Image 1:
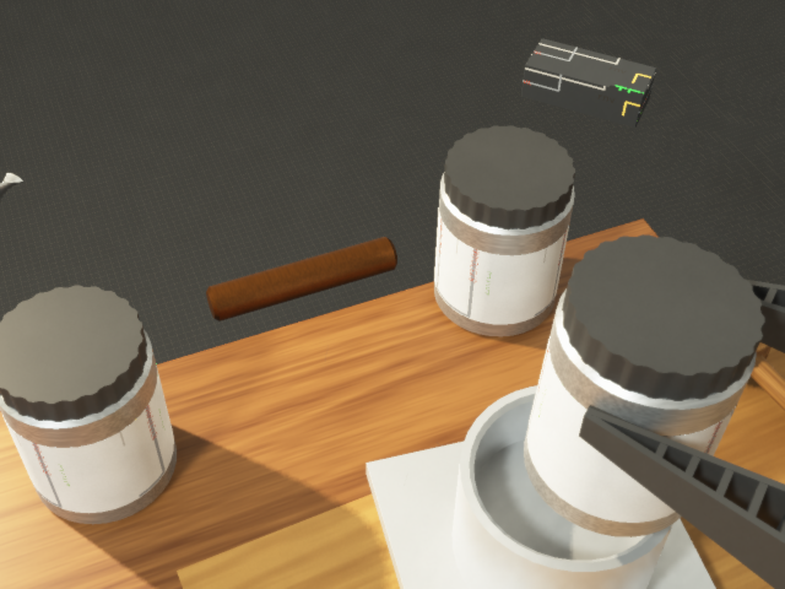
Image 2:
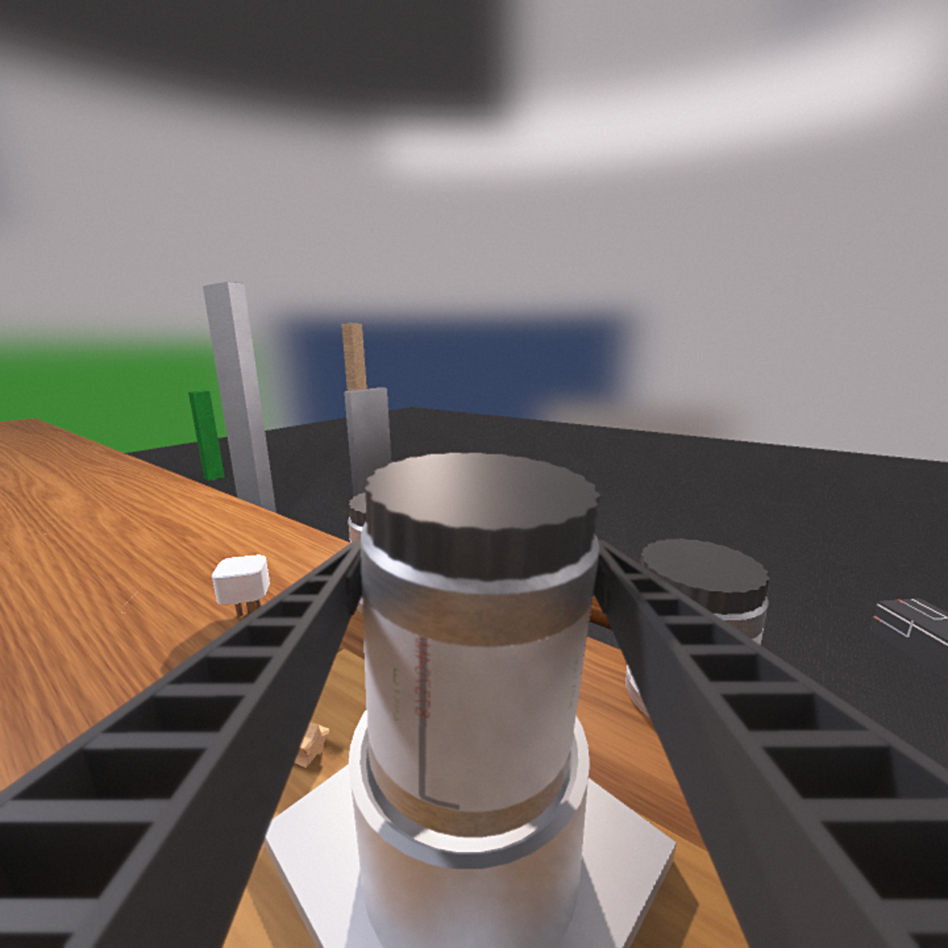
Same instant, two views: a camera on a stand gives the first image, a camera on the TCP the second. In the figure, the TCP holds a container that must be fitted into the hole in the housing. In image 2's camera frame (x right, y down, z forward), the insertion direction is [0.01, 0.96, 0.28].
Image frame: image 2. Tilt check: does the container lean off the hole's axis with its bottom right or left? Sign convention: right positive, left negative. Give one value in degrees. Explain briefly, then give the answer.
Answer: Bottom at (469, 736)
50 mm back along its center line: (475, 603)
If it were straight, that would be at (467, 601)
The difference has a component of 8.5 px right
At about 3.39 px/mm, that's 8.5 / 3.39 = 2.5 mm
Its upper end leans asin(2.5 / 50) = 3° that way, so its bottom points left
Answer: -3
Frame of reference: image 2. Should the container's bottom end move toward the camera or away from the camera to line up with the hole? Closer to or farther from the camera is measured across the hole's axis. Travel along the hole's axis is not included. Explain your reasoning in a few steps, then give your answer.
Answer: Image 2: bottom at (469, 736), hole at (469, 737)
Image 1: bottom at (608, 464), hole at (569, 471)
Let g be the gap along the axis, d the offset away from image 2's camera, and s the offset to the right in image 2
s ≈ 0.0 mm
In image 2 it looks 0.3 mm out along the axis: 0.68 g + 0.73 d = 0.3
In image 1 it looks 13.3 mm across the axis (right is positive): -0.98 d + 0.19 s = 13.3
Solving: g = 15.0 mm, d = -13.6 mm
Answer: Away
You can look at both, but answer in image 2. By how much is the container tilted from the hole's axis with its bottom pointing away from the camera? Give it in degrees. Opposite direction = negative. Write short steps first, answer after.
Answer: If it were straight, the container would be seen about 43° from end-on
It's seen about 42° from end-on
Its upper end leans 43 - 42 = 1° toward the camera, so its bottom points away from the camera
Answer: 1
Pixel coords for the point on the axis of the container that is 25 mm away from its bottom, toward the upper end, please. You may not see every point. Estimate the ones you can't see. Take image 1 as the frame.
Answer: (623, 423)
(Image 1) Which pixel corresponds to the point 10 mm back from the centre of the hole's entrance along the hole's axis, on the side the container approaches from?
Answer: (573, 456)
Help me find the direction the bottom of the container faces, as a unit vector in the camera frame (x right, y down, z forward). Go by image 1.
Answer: [-0.06, 0.70, 0.71]
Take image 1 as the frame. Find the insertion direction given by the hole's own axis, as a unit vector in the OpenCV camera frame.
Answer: [-0.01, 0.68, 0.74]
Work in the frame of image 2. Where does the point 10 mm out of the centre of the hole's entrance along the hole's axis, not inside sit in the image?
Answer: (468, 715)
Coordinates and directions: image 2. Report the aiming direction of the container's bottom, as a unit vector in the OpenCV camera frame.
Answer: [-0.04, 0.95, 0.30]
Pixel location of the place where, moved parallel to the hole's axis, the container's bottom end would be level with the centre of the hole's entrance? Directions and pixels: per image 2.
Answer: (469, 771)
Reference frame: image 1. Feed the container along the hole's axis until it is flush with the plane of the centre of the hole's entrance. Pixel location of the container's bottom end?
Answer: (602, 486)
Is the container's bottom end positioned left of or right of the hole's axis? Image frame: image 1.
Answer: Right
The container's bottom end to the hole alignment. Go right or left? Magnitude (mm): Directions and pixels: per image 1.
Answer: 13.3 mm left
